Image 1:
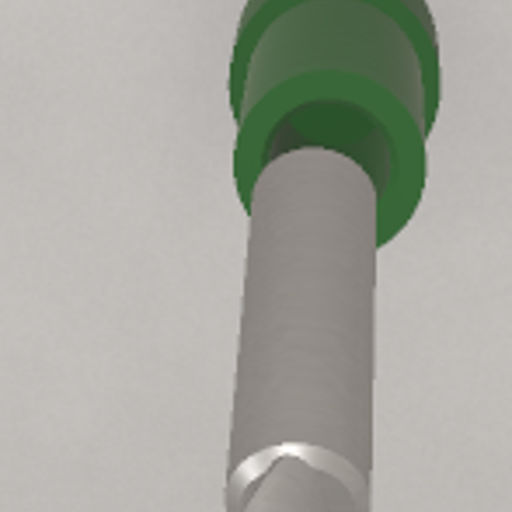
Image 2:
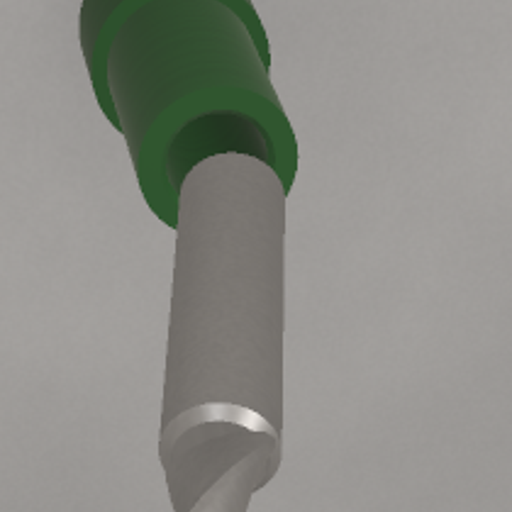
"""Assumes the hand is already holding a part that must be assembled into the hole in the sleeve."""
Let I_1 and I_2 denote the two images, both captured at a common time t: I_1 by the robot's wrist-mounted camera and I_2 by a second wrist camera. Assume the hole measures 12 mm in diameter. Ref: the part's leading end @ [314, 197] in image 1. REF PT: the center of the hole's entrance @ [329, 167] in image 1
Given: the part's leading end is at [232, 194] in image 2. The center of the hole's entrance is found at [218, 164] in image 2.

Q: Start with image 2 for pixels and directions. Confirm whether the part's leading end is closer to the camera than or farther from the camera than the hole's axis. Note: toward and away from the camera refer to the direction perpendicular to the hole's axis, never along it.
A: Closer
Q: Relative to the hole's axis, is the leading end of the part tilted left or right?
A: Right
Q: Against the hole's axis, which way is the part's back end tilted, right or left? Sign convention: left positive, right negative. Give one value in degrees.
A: 13
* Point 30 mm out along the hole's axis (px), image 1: [323, 279]
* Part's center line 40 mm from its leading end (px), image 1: [300, 461]
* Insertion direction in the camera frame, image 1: [0.01, -0.56, 0.83]
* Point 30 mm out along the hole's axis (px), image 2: [268, 295]
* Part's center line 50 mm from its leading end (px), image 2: [218, 483]
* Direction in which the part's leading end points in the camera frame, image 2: [0.01, -0.73, 0.69]
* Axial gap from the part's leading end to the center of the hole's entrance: 9.9 mm
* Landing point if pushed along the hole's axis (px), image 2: [217, 154]
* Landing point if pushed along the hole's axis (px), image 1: [317, 163]
